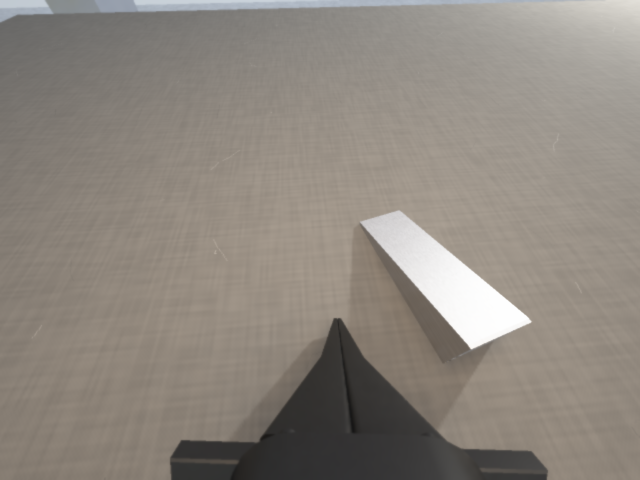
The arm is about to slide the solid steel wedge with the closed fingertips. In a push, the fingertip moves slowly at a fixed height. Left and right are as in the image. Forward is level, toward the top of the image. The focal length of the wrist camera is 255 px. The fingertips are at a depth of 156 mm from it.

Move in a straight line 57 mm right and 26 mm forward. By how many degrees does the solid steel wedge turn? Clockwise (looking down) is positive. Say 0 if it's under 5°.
6
